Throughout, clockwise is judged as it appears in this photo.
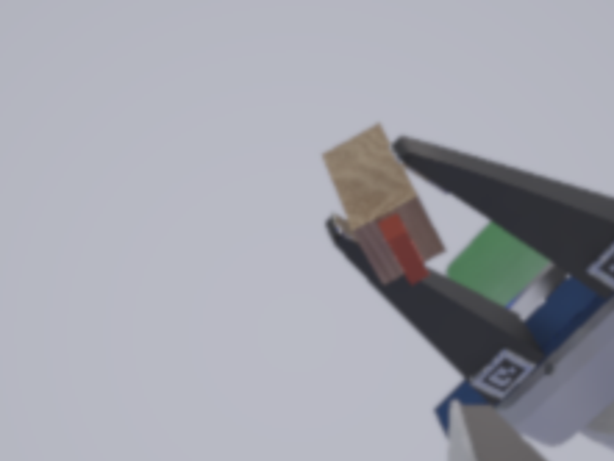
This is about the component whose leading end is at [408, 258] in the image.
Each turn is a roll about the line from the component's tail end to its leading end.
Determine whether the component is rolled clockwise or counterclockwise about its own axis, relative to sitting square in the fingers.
clockwise
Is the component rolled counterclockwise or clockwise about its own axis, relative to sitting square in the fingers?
clockwise
